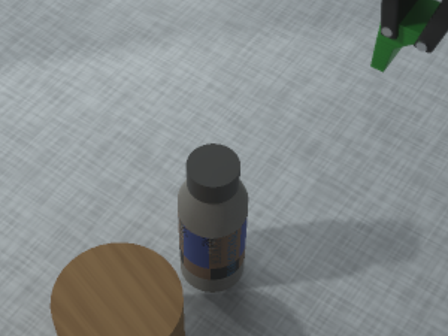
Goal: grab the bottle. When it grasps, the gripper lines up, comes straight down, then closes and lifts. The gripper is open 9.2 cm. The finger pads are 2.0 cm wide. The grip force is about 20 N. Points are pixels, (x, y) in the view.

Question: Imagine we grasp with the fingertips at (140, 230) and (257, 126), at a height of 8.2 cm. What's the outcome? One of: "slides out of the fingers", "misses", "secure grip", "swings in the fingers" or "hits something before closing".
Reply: secure grip
